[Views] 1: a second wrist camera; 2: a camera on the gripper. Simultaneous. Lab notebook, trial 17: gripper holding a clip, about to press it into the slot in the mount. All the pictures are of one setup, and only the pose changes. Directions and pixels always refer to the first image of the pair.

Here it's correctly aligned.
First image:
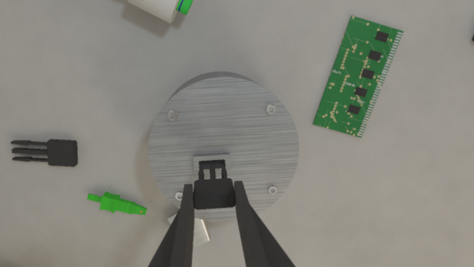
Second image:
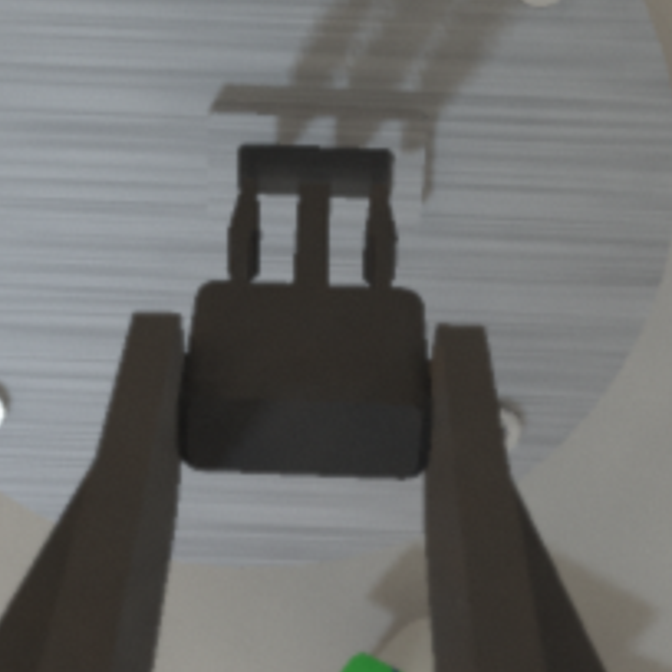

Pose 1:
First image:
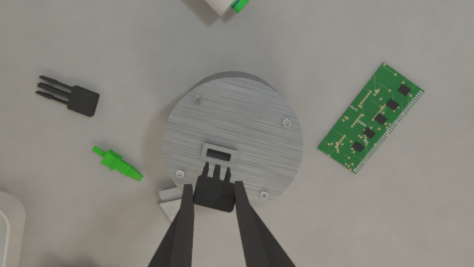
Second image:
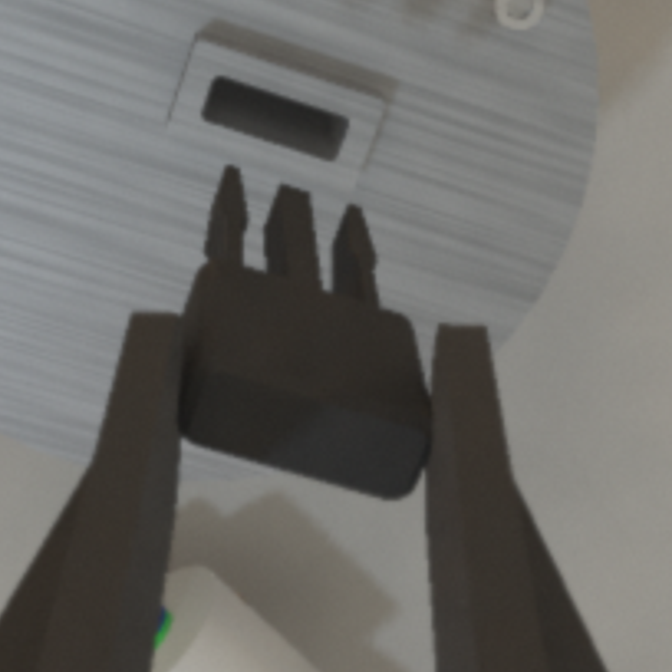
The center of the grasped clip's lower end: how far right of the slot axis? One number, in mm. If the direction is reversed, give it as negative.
0
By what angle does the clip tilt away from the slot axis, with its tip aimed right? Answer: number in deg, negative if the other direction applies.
0
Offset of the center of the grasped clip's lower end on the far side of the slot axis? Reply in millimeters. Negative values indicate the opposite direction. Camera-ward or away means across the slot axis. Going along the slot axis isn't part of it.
0
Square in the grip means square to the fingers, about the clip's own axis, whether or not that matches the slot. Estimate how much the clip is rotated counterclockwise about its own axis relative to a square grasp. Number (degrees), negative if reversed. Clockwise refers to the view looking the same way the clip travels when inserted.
-17
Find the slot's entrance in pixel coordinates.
x=218, y=155
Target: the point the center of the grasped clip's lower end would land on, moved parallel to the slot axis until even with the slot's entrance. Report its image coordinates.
x=218, y=155
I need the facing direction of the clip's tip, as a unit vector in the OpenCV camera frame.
[0.05, -0.28, 0.96]
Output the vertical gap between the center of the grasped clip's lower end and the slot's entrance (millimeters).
29 mm

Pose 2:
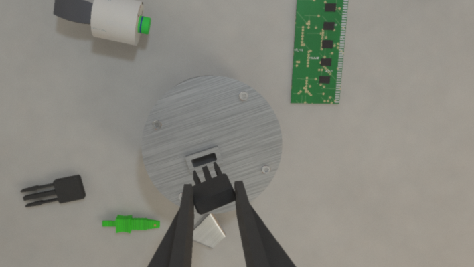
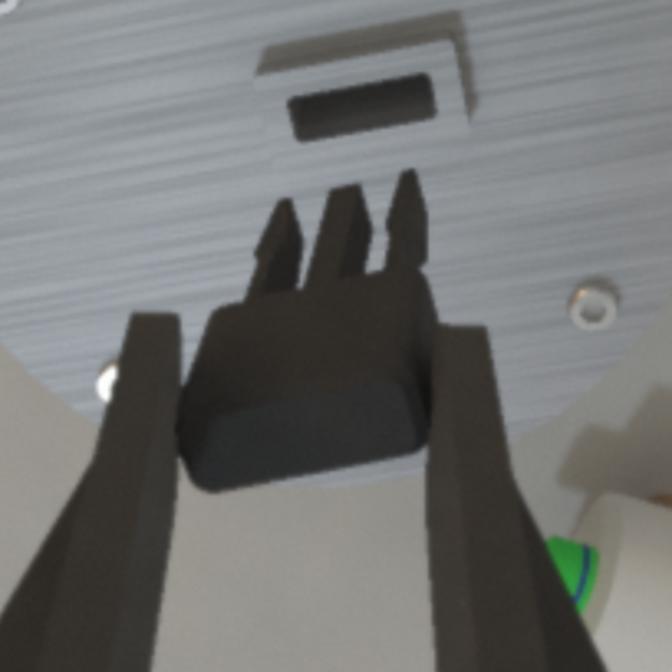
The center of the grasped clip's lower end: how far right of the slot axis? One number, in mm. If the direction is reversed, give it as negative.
0
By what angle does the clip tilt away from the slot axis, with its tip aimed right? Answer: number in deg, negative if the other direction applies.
-3
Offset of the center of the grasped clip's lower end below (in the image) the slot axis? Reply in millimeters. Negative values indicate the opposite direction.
0
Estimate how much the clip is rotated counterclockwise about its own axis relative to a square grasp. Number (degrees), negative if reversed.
+18
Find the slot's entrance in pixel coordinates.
x=204, y=160
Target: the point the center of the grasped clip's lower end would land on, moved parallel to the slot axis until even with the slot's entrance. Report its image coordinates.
x=204, y=160
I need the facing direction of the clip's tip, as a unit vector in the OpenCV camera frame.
[-0.10, -0.26, 0.96]
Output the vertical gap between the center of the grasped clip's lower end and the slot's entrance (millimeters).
27 mm

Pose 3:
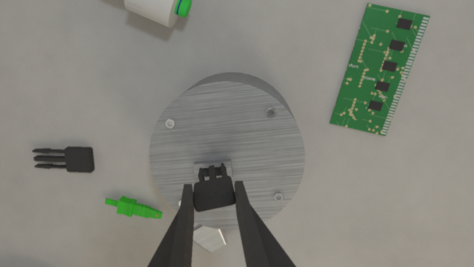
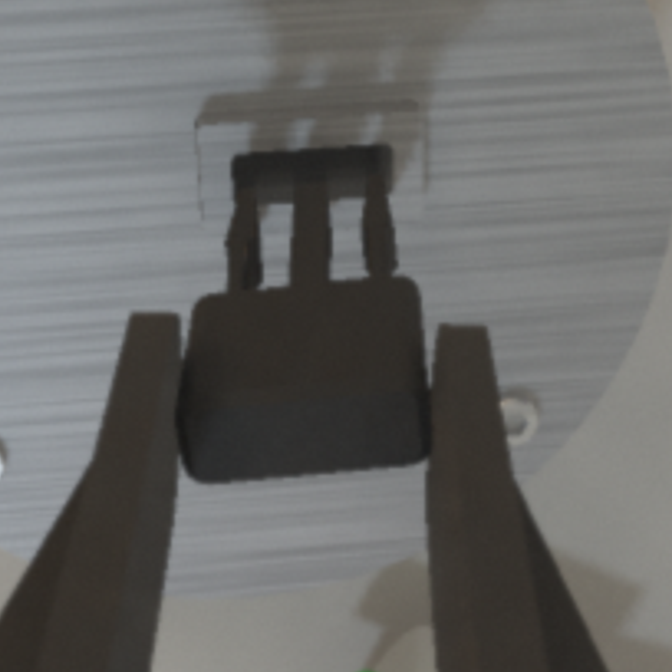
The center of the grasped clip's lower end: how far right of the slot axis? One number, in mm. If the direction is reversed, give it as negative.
-1
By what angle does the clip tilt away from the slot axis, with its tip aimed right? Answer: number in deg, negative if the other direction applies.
-7
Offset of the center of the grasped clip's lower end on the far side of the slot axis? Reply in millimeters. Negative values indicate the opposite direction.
-2
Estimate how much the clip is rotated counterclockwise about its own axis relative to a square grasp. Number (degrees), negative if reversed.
+9
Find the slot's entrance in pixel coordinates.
x=212, y=171
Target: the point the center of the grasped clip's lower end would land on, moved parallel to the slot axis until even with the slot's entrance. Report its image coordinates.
x=212, y=168
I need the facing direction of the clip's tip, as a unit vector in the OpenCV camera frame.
[-0.01, -0.26, 0.96]
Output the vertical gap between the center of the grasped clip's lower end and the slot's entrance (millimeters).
3 mm
